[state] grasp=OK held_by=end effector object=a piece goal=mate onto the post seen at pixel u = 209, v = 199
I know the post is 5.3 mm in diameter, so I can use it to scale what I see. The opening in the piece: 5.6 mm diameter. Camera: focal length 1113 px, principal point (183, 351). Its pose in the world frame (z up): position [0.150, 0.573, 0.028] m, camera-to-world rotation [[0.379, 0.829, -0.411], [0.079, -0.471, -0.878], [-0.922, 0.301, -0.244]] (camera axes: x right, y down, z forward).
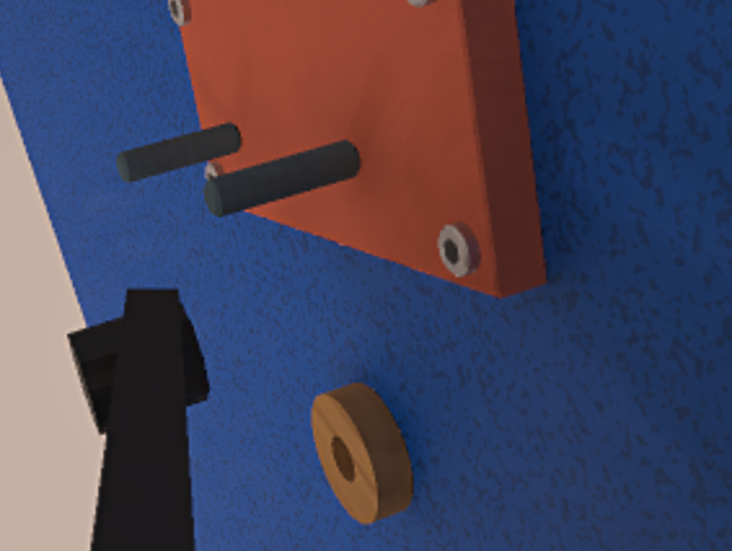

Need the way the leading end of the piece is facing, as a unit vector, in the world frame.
[0.05, 0.10, -0.99]
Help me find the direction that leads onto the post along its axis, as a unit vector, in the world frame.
[0.00, 0.00, -1.00]
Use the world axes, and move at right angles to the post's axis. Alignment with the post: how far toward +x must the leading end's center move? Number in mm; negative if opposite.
-16
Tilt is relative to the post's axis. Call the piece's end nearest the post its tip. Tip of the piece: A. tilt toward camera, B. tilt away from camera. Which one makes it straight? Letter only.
B
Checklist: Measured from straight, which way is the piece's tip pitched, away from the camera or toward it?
The tip is pitched 6.3° toward the camera.
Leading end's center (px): (193, 348)
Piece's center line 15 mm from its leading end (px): (85, 383)
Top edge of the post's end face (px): (205, 185)
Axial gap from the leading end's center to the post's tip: 8 mm
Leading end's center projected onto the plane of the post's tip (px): (247, 331)
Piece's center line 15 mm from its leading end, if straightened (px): (86, 383)
